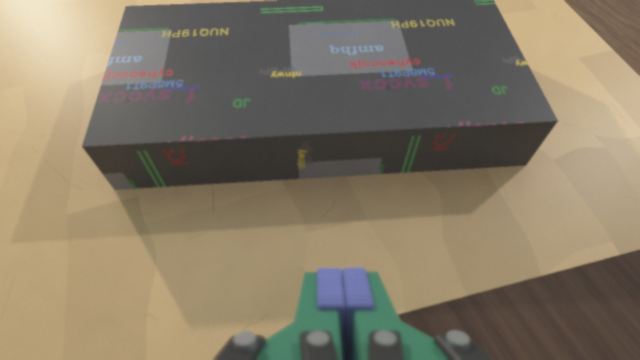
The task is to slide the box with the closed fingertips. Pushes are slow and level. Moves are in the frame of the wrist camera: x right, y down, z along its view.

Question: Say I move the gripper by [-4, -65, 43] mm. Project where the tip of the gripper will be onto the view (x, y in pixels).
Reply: [324, 109]

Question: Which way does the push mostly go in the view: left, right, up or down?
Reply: up

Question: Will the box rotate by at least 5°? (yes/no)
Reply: no
